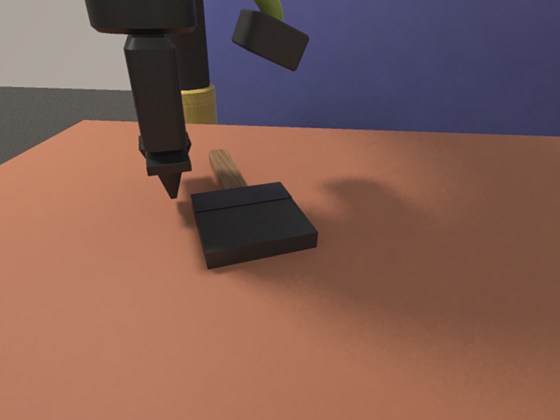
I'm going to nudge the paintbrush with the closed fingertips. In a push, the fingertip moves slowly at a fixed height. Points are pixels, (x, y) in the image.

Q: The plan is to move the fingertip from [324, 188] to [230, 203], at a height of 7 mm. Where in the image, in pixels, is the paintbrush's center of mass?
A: [241, 202]

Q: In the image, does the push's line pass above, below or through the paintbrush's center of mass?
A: Through it

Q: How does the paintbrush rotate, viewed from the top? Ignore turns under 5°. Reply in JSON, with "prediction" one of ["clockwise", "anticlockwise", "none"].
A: {"prediction": "none"}
